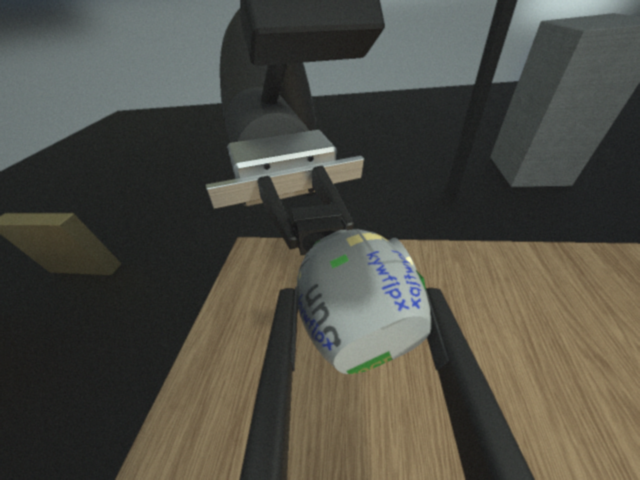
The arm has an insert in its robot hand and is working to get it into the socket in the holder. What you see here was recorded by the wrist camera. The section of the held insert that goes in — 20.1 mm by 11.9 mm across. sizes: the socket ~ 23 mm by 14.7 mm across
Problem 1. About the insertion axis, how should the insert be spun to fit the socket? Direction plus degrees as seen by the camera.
CW 21°
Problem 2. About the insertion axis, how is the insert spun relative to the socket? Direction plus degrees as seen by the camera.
CCW 21°
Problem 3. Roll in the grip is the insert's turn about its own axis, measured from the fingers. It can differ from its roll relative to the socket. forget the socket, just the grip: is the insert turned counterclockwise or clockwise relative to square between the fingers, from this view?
counterclockwise
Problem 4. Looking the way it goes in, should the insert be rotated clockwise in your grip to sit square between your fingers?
Yes
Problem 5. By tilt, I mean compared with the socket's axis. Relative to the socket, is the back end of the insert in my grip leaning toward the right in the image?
Yes
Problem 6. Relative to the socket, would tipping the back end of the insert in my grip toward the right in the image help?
No
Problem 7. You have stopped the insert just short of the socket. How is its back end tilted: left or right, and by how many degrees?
Right, 4°
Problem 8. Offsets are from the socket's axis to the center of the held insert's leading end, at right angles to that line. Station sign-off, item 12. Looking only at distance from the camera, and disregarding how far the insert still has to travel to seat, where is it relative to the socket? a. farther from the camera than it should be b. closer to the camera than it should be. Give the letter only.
b
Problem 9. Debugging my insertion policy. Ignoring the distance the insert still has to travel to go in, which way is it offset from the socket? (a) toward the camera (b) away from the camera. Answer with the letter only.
a
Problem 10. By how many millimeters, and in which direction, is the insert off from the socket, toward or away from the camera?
21.9 mm toward the camera
